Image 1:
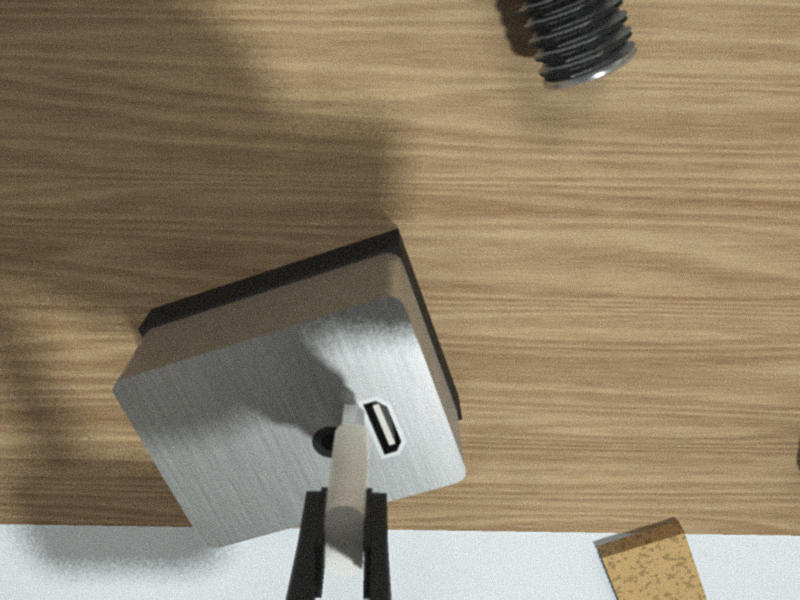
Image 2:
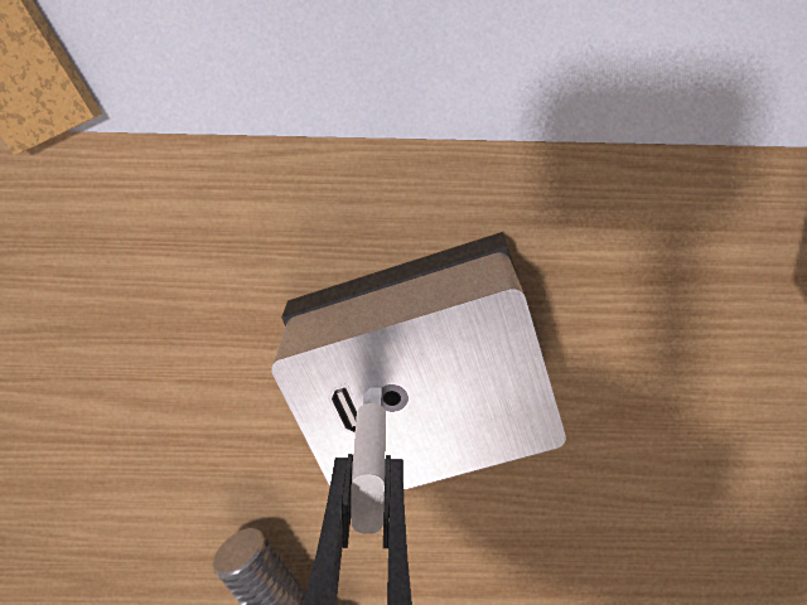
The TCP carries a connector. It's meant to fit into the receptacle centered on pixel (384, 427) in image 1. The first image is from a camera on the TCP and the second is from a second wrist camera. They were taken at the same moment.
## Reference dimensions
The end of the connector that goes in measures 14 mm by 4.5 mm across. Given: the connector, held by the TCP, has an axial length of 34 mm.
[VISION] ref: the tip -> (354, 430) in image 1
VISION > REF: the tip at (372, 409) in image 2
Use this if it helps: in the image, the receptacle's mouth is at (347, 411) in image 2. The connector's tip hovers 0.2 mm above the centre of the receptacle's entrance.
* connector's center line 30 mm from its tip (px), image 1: (345, 524)
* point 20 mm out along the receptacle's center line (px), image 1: (383, 485)
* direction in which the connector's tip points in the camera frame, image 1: [0.01, -0.44, 0.90]
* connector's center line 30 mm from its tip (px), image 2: (368, 490)
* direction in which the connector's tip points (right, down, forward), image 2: [-0.02, -0.44, 0.90]
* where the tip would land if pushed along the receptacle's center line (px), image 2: (372, 408)
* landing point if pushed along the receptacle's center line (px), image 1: (354, 429)
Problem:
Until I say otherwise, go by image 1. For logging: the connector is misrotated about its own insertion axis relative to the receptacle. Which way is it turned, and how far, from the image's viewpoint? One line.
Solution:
clockwise 21.1 degrees
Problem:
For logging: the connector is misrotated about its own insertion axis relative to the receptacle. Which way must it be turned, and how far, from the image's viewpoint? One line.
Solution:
counterclockwise 21.1 degrees
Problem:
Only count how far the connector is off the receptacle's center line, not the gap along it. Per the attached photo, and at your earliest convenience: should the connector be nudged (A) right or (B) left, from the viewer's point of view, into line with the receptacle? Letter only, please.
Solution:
A
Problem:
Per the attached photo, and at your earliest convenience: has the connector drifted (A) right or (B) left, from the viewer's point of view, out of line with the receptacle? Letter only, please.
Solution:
B
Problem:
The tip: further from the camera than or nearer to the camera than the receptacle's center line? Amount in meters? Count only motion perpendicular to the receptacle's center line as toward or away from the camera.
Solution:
further, 0.0010 m
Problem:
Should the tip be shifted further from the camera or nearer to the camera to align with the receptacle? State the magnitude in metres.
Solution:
nearer, 0.0010 m
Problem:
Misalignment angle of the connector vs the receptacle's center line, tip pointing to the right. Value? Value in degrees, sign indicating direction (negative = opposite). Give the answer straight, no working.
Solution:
0.8
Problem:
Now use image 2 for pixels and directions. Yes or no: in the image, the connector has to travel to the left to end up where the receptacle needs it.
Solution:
Yes
